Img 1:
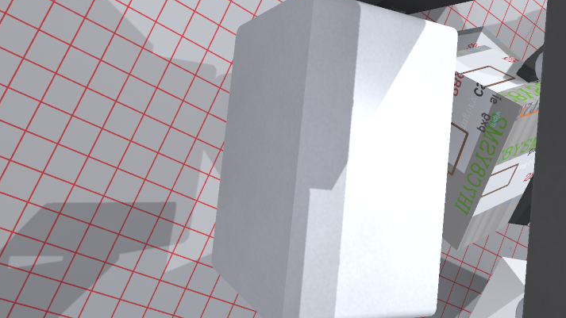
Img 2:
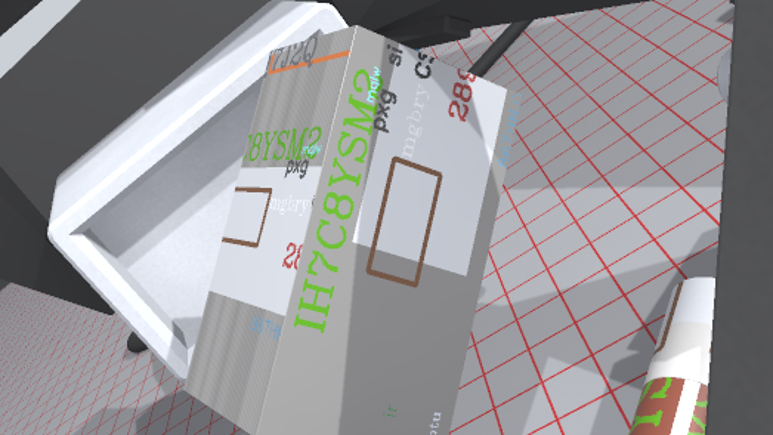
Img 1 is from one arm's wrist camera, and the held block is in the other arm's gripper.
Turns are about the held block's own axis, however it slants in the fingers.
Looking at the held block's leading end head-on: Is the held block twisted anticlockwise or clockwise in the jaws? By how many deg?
Anticlockwise, 9 degrees
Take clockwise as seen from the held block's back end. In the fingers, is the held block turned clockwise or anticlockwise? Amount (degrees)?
Clockwise, 9 degrees
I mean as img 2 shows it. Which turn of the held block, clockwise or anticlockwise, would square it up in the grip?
Anticlockwise
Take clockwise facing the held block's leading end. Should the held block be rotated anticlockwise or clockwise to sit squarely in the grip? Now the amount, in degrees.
Clockwise, 9 degrees
